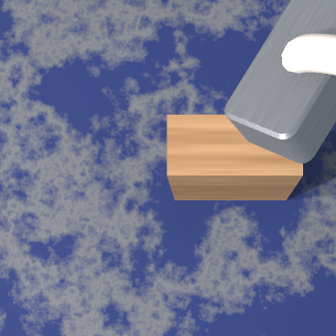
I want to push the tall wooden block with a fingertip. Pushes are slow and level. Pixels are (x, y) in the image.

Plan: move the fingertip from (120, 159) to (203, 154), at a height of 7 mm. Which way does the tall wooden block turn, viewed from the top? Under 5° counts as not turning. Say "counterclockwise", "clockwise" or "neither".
clockwise
